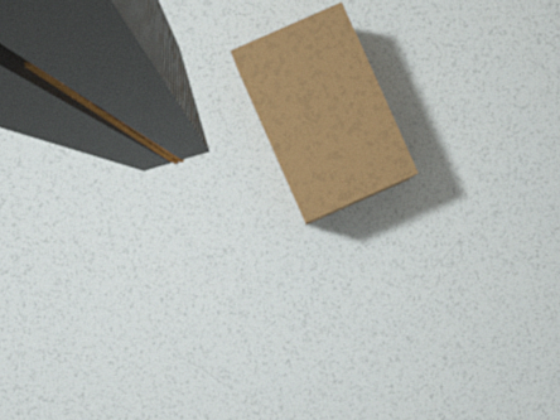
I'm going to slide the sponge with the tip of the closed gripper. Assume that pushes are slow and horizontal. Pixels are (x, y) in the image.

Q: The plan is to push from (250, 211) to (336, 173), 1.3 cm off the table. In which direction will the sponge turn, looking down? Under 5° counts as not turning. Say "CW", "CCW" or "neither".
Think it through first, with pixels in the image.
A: In the image, it goes mostly right.
The center of mass is at (323, 118).
The push's line passes below the center of mass.
Pushing right, below the center of mass, turns it counterclockwise.
Answer: CCW
